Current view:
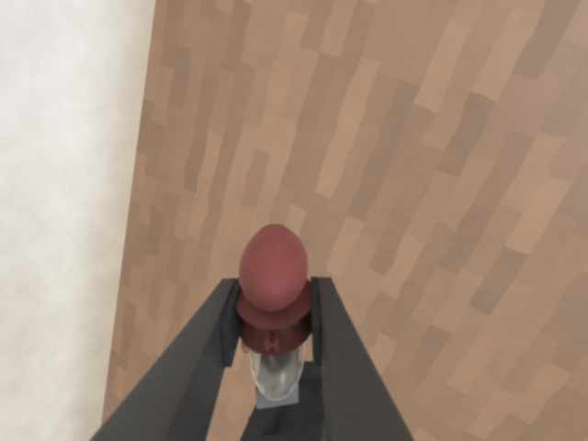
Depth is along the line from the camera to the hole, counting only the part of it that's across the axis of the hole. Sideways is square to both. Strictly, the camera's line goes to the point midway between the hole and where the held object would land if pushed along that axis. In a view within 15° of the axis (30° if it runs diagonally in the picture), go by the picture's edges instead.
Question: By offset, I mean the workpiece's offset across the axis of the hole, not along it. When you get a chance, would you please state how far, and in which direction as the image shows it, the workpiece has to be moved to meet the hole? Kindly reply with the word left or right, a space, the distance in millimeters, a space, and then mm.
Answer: right 2.5 mm

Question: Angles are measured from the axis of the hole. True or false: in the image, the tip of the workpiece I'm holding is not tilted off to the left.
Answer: False

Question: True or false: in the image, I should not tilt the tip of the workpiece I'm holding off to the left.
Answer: True

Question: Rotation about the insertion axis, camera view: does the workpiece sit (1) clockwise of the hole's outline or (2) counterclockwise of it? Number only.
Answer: 2

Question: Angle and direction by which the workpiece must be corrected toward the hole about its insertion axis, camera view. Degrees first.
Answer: 18° clockwise

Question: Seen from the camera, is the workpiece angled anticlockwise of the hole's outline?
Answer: Yes

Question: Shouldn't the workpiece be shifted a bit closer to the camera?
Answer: Yes
